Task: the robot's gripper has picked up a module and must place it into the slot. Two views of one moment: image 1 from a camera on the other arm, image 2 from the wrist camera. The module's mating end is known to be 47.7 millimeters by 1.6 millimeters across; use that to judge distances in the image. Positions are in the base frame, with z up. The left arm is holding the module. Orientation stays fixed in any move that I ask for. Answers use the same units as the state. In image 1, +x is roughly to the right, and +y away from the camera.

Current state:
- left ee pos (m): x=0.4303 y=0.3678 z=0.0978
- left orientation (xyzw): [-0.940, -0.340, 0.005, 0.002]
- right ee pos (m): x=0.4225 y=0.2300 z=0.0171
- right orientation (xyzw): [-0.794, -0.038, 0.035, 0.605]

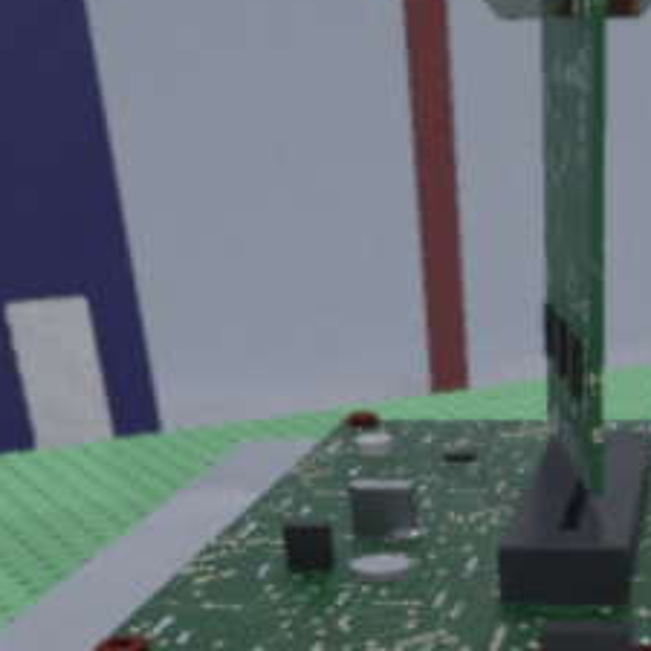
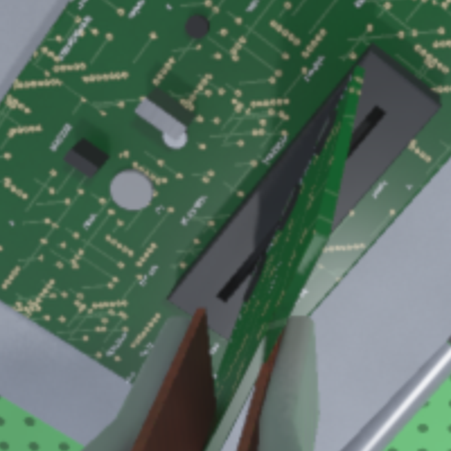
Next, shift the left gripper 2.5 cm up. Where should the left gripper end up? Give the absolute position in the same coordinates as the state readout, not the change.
x=0.4303 y=0.3678 z=0.1228
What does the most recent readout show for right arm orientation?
[-0.794, -0.038, 0.035, 0.605]
